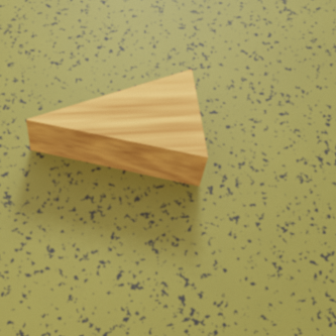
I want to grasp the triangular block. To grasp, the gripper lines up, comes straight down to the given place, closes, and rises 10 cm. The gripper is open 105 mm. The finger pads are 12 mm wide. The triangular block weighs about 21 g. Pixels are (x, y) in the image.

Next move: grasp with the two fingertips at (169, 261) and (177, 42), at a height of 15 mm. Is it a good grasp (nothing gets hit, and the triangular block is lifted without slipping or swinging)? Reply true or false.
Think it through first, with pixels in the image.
Way in: clear.
The fingers overlap it by 8 mm from their tips.
Width at the pads: 41 mm
Once gripped, the pads press on it about 15° from head-on.
Weight: about 21 g
Center of mass: (139, 129), 15 mm horizontally from the middle of where it's gripped
The pads can hold that.
Answer: true
